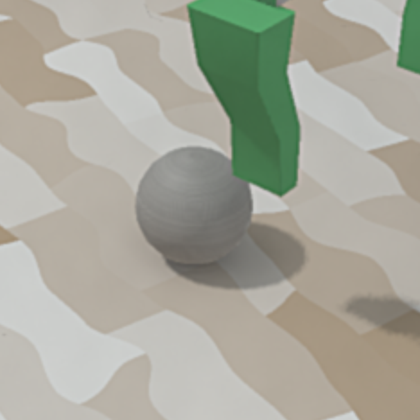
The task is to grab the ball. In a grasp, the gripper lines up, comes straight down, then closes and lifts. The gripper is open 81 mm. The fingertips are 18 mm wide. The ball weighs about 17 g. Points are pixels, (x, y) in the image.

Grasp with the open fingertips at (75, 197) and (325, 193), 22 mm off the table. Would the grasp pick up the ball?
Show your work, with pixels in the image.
Way in: clear.
The fingers overlap it by 16 mm from their tips.
Width at the pads: 37 mm
Once gripped, the pads press on it about 10° from head-on.
Weight: about 17 g
Center of mass: (194, 205), 2 mm horizontally from the middle of where it's gripped
The pads can hold that.
Answer: Yes
